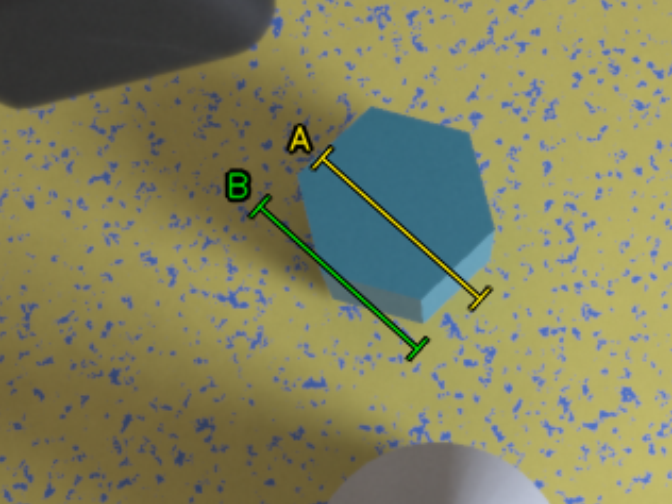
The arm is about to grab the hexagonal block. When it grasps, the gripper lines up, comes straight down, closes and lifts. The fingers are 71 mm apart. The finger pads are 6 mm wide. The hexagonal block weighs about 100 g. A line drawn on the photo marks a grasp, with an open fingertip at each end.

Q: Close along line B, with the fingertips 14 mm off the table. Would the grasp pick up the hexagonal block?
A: No
